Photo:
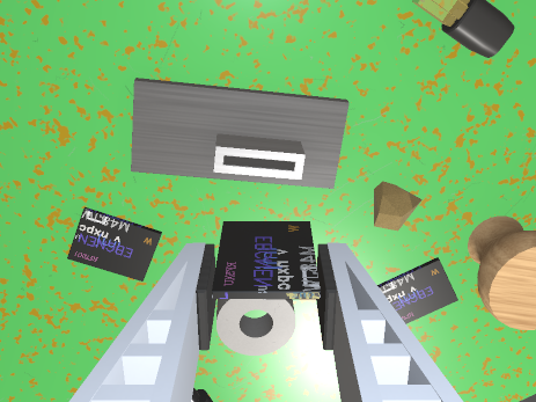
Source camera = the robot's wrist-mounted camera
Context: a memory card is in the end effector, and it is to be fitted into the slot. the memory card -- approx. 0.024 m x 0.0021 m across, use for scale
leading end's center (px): (266, 224)
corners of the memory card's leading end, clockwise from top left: (223, 220), (310, 221), (309, 227), (223, 227)
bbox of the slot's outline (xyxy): [223, 155, 295, 170]
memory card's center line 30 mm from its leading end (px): (266, 290)
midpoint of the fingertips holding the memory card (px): (266, 270)
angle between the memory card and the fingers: 1°
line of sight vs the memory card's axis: 29°
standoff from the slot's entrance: 44.2 mm
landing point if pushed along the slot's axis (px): (258, 163)

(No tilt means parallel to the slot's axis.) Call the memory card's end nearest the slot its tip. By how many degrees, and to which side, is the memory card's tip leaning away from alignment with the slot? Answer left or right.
4 degrees, right

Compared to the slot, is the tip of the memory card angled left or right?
Right.

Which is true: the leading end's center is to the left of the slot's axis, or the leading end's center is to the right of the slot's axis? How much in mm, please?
left, 0.2 mm

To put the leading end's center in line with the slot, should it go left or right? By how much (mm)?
right, 0.2 mm

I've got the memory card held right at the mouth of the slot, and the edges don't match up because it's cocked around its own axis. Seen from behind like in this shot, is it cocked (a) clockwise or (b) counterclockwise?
b

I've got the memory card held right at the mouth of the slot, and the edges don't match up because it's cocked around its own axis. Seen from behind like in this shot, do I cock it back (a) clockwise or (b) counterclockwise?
a
